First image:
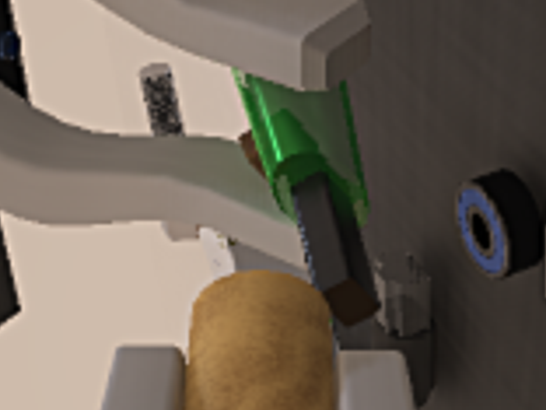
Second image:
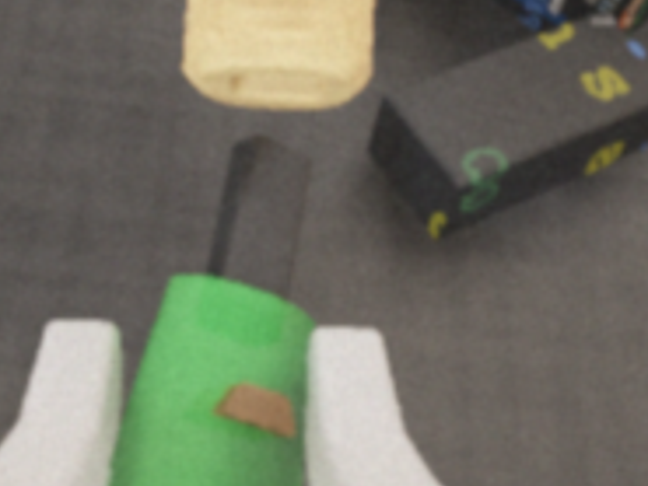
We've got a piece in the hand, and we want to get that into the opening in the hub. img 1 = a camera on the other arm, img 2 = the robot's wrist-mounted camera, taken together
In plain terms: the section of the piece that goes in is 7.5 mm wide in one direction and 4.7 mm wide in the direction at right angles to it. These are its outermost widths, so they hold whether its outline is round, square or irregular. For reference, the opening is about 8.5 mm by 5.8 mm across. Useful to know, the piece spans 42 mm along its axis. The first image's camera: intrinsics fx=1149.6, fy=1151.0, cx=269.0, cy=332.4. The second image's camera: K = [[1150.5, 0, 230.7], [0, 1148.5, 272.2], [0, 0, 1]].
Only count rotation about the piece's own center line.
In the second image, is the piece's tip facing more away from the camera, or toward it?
away
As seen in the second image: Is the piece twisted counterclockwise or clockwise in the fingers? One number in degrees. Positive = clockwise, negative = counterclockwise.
32
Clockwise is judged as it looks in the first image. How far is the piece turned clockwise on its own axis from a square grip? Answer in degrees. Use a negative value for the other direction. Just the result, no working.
-32
